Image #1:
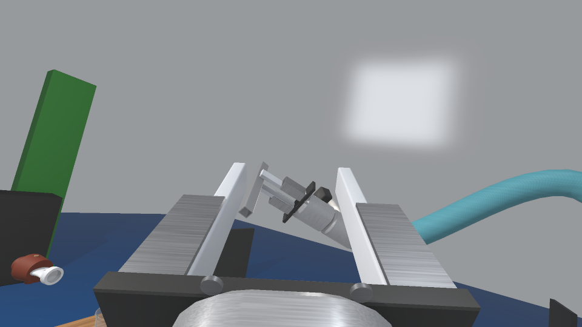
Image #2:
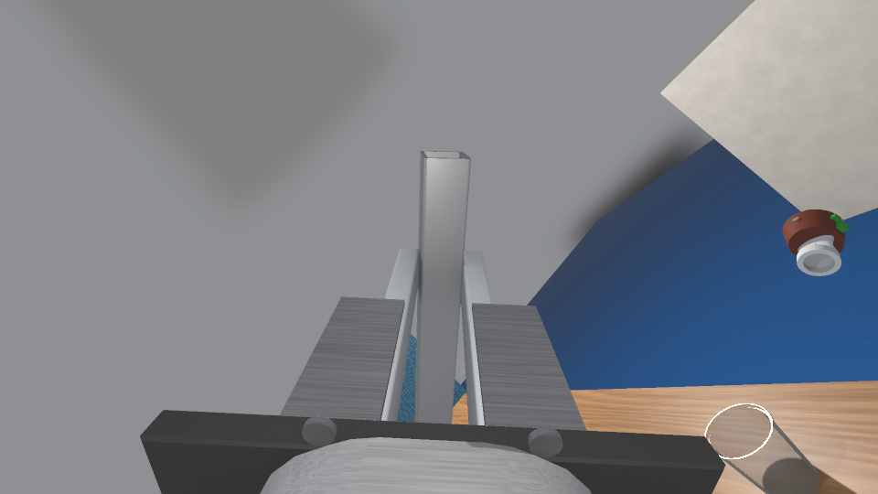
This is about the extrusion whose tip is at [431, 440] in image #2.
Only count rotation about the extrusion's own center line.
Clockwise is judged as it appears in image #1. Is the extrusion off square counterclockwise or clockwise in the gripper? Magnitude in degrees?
9.5° clockwise
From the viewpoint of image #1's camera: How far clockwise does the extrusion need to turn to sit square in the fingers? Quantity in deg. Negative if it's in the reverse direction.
-9.5
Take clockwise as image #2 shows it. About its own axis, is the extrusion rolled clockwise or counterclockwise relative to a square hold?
Counterclockwise
